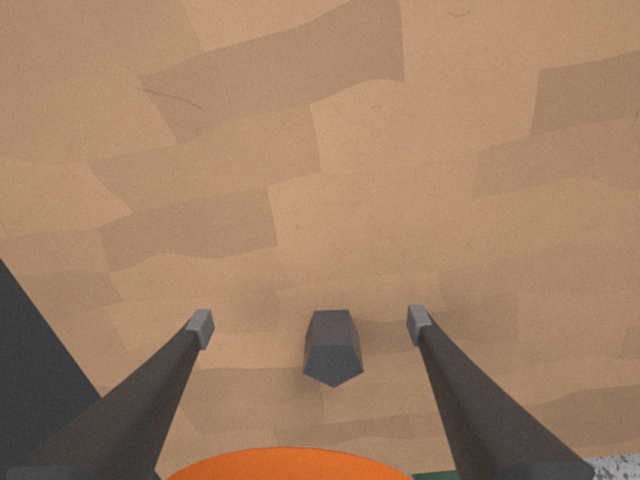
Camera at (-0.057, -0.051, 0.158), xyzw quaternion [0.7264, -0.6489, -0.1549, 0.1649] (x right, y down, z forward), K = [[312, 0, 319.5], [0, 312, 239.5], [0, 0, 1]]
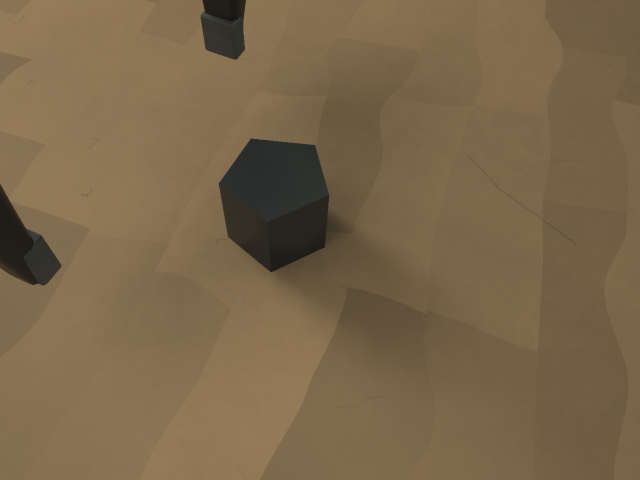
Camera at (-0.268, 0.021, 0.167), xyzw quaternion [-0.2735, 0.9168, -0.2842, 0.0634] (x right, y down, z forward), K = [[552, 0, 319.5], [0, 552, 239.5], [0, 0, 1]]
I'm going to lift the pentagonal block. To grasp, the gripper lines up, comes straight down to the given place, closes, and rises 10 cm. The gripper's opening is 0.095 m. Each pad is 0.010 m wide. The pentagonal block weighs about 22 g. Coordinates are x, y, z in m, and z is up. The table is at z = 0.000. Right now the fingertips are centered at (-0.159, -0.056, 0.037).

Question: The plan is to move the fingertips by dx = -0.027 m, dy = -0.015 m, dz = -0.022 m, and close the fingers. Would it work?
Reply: Yes

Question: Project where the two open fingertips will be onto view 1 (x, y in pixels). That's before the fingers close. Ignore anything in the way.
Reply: (252, 331) and (412, 328)

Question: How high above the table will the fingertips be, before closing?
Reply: 0.015 m
